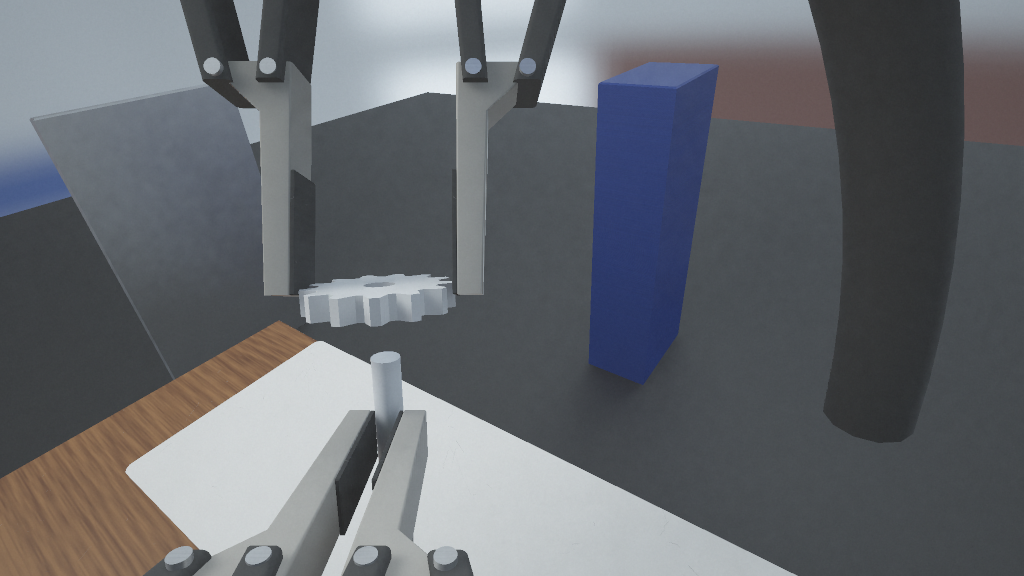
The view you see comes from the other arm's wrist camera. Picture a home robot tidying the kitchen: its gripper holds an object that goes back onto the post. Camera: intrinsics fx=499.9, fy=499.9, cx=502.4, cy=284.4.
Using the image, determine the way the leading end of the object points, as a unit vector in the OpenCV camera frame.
[0.03, 0.99, 0.16]

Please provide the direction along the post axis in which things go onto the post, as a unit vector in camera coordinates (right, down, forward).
[0.00, 0.96, 0.27]

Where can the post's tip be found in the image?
(385,357)

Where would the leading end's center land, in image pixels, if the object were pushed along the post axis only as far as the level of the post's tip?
(384,359)

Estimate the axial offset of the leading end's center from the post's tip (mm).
16.0 mm

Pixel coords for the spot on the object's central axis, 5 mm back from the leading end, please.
(379,292)

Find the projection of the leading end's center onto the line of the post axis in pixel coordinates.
(382,307)

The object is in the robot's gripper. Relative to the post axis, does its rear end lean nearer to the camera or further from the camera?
Further

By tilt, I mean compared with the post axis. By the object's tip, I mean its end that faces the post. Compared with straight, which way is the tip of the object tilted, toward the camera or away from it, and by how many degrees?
Toward the camera, 7°

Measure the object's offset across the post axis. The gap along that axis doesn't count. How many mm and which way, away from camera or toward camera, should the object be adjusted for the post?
1.4 mm away from the camera.

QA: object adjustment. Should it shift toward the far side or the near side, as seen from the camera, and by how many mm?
Far side, 1.4 mm

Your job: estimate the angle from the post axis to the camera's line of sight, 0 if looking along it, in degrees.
67 degrees

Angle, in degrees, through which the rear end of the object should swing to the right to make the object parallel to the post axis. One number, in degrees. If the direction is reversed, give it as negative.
0

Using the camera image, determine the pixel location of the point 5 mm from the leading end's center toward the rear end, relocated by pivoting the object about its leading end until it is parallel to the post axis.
(379,292)
